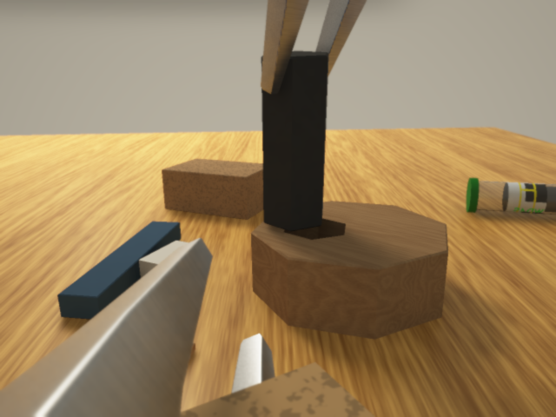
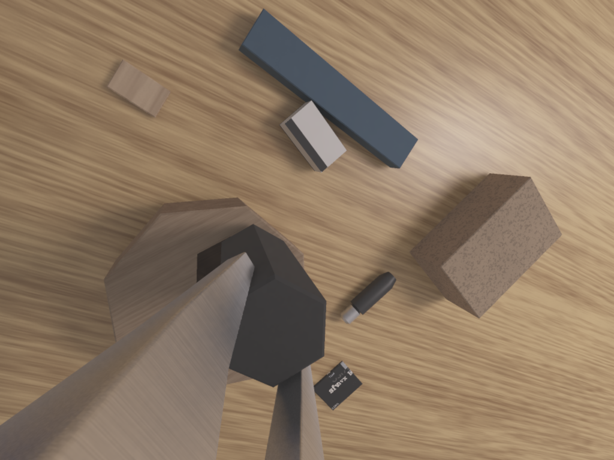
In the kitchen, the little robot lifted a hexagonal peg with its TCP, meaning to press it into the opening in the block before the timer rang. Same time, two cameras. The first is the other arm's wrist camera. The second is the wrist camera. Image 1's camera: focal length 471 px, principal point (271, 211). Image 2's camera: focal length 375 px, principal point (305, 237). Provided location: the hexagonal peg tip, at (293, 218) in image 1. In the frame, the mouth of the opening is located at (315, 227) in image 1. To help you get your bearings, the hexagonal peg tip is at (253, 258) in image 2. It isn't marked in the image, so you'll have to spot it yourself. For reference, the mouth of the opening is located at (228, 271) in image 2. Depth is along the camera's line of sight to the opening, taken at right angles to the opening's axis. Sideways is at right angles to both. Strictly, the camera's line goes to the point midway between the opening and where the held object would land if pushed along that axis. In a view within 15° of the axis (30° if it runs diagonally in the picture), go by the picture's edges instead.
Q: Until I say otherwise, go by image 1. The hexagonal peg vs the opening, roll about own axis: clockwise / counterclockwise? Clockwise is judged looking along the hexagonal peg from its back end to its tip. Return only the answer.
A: Counterclockwise

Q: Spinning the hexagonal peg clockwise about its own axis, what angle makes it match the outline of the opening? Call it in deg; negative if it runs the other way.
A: 3

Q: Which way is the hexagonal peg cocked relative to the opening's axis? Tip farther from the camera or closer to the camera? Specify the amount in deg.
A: Farther, 6°

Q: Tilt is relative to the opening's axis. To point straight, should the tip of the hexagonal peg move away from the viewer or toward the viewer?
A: toward

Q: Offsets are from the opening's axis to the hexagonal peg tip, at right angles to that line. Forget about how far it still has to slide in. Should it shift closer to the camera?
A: Yes

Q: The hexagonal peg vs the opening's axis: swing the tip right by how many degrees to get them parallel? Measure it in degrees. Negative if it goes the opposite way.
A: 1

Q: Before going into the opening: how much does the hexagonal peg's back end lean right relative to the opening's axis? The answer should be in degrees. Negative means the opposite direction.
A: 1
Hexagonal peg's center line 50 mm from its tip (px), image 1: (294, 141)
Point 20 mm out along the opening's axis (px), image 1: (315, 196)
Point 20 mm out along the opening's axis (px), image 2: (232, 282)
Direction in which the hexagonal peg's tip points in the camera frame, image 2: [-0.20, -0.20, 0.96]
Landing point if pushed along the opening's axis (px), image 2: (252, 256)
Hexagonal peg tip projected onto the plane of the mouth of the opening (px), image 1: (293, 223)

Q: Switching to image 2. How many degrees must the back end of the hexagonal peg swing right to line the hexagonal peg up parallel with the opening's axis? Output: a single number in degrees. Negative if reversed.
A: 4

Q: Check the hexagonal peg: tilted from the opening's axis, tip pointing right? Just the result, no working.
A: Yes
